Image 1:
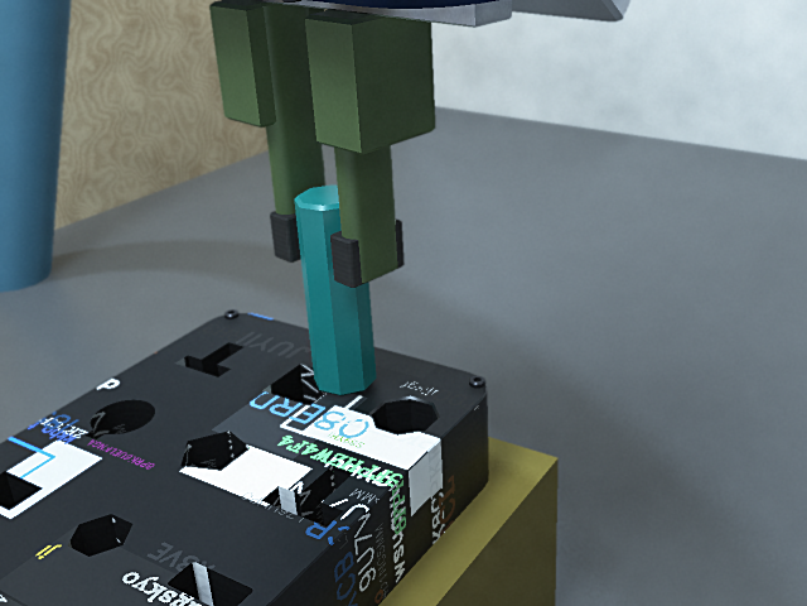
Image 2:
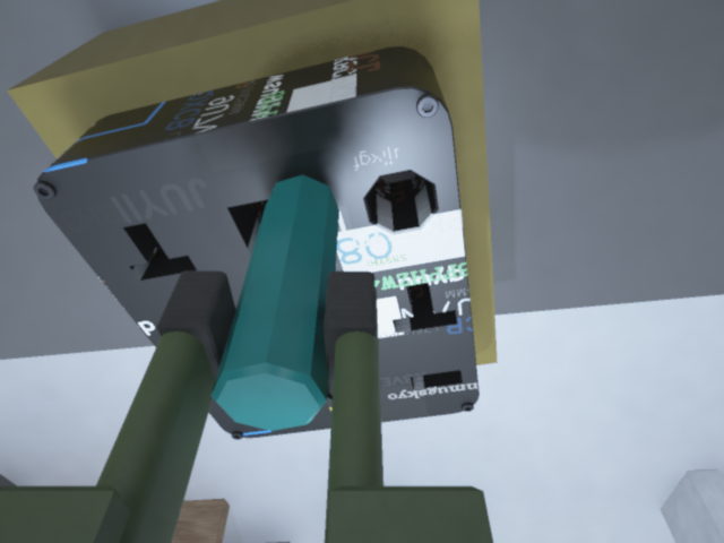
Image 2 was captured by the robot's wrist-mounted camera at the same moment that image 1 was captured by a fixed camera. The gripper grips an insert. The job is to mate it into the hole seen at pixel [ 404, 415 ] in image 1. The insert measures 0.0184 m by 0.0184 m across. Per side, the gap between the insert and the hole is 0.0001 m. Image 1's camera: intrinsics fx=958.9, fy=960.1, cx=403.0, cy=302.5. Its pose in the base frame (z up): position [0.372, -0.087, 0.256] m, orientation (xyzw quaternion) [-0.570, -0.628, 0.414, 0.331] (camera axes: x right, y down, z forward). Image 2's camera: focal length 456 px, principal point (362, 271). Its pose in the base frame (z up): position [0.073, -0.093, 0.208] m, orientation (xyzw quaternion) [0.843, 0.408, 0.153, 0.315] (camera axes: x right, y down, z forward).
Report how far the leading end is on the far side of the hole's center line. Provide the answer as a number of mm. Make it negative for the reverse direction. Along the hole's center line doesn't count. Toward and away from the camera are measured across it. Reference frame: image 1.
20.7
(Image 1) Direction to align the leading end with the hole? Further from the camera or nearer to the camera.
nearer
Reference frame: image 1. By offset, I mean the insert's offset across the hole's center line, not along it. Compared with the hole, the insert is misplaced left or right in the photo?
Left
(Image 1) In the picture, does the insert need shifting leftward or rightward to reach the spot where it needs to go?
It needs shifting rightward.
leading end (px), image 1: (345, 381)
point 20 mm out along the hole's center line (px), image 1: (400, 356)
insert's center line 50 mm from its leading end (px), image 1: (331, 234)
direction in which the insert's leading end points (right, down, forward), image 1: [0.06, 0.90, 0.44]
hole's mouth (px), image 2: (401, 203)
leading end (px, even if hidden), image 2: (303, 205)
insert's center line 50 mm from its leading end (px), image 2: (278, 348)
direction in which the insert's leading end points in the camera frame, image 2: [0.00, -0.66, 0.75]
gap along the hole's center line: 1.1 mm
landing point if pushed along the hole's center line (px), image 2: (303, 203)
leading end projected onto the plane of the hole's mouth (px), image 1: (345, 384)
